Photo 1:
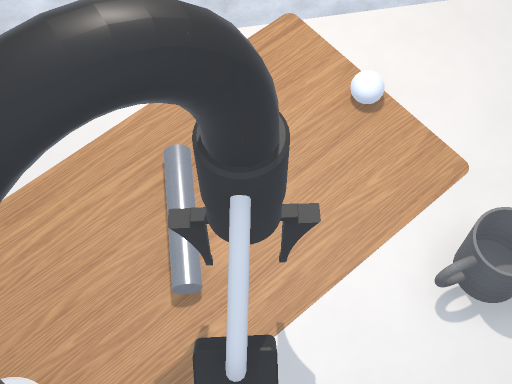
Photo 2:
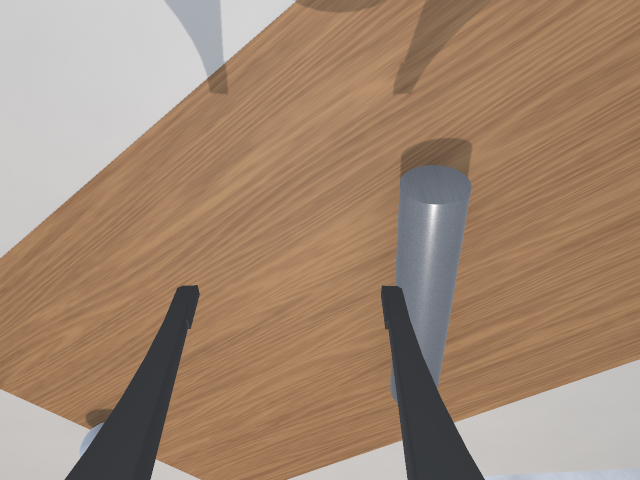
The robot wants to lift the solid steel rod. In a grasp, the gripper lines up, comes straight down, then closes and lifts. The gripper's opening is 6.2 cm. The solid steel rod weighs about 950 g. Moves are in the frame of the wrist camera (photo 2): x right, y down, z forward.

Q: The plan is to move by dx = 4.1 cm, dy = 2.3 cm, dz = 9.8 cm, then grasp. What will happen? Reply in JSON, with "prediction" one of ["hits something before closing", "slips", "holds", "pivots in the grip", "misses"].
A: {"prediction": "hits something before closing"}
